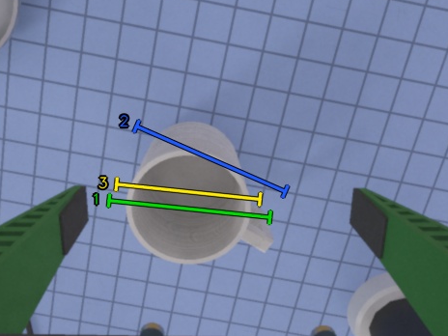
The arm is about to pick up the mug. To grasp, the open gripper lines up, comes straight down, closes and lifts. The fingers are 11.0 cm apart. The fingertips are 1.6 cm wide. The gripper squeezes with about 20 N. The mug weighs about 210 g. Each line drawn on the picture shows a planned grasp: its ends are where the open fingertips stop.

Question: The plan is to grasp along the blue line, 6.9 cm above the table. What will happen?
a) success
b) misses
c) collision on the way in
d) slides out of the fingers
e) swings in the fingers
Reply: d
